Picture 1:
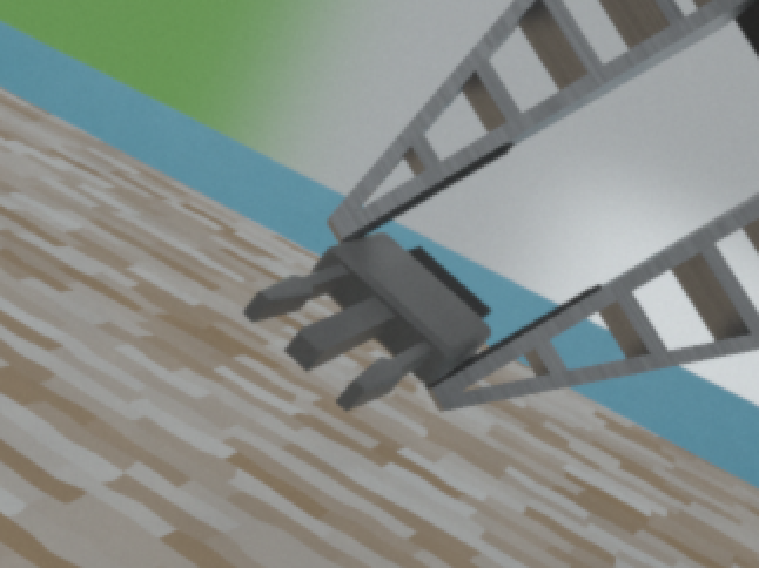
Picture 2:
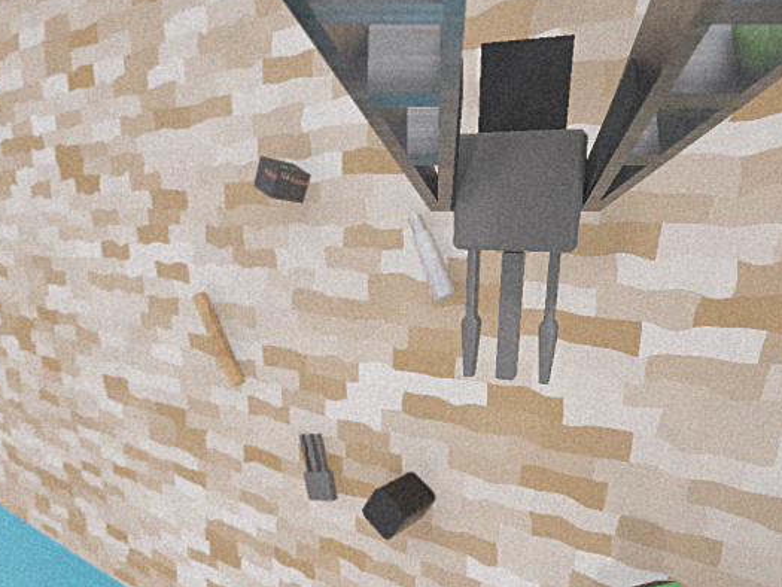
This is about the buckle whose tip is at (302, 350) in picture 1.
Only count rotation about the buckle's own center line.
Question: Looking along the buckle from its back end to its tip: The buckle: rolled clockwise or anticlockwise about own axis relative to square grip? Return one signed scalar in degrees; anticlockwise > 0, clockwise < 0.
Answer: -18
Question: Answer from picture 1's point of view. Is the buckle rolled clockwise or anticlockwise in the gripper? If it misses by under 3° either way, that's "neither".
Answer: anticlockwise
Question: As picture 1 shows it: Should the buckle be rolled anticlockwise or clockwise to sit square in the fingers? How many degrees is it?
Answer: 18° clockwise
